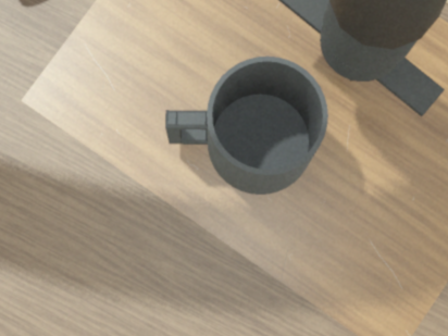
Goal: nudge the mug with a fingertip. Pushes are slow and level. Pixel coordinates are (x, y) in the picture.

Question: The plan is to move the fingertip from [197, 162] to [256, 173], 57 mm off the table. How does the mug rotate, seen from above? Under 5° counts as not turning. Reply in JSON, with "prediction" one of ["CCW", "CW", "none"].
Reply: {"prediction": "CCW"}
